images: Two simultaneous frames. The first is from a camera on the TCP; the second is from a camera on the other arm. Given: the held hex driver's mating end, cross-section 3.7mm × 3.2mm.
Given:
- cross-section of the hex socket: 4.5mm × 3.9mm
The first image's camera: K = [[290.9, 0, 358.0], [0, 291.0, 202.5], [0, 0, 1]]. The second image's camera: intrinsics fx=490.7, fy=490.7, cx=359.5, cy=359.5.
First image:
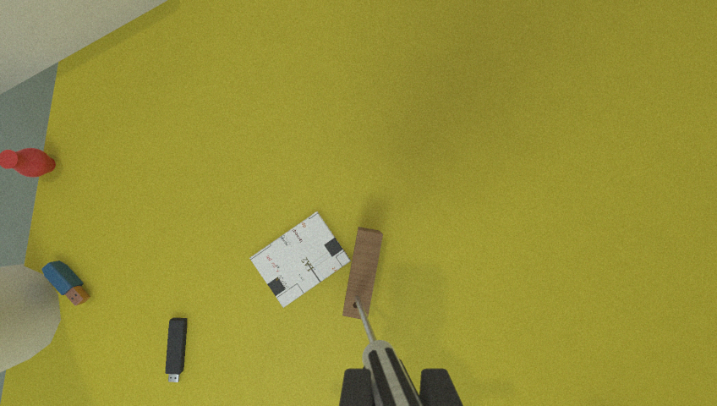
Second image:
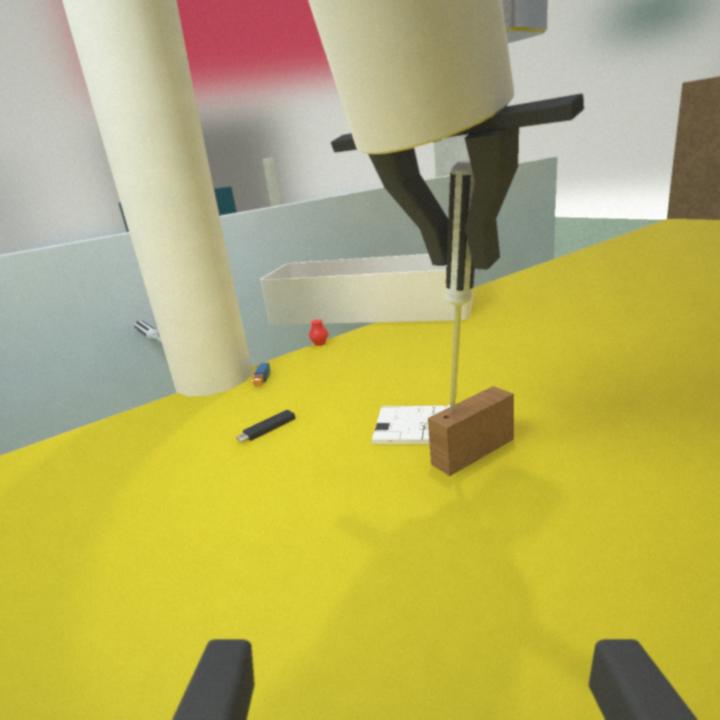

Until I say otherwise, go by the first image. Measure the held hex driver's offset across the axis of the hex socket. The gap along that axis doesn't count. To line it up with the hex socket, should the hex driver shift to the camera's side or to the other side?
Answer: the other side
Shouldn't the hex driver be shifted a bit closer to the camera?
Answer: No
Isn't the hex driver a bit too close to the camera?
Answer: Yes
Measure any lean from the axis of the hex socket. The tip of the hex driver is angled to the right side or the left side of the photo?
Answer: It is angled to the left side.
